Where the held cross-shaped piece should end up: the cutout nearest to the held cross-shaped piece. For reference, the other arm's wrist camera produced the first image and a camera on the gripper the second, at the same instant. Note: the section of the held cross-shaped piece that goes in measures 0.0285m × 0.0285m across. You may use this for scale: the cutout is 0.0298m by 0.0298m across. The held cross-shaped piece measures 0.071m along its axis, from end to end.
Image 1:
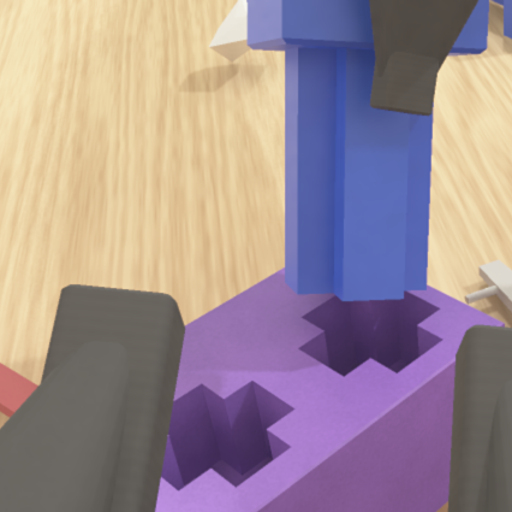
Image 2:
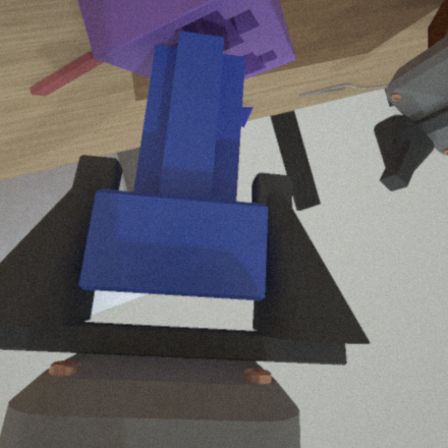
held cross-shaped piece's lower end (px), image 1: (355, 286)
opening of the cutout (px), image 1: (370, 328)
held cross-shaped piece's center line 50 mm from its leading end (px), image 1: (359, 47)
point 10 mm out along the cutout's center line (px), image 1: (366, 291)
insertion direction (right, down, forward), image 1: [0.04, 0.78, 0.62]
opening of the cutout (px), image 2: (213, 36)
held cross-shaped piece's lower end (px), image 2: (200, 62)
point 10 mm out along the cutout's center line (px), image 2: (221, 65)
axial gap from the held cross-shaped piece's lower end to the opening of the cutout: 7 mm
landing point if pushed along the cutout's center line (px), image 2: (194, 42)
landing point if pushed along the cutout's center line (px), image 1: (358, 312)

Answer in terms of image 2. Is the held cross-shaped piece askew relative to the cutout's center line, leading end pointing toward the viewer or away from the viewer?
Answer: away

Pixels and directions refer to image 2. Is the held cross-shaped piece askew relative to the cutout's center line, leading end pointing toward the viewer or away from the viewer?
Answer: away

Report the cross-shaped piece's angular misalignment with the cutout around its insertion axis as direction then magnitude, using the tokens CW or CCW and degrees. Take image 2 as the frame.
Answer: CW 28

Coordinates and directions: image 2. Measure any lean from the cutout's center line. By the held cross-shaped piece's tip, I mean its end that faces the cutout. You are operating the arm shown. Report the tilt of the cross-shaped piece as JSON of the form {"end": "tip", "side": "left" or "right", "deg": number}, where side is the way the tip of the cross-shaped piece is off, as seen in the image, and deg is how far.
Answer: {"end": "tip", "side": "right", "deg": 18}

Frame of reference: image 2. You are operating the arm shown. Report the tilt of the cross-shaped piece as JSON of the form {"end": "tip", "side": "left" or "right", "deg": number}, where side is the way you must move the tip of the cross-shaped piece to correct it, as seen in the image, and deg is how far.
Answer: {"end": "tip", "side": "left", "deg": 18}

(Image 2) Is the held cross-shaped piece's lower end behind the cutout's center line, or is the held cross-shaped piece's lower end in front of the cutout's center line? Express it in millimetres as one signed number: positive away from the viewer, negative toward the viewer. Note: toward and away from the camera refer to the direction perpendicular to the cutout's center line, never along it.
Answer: 0

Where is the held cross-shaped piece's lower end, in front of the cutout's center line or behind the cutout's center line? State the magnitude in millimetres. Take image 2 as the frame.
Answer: 0 mm

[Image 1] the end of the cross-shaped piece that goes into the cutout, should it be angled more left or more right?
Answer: right

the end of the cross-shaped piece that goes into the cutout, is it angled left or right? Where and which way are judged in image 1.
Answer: left
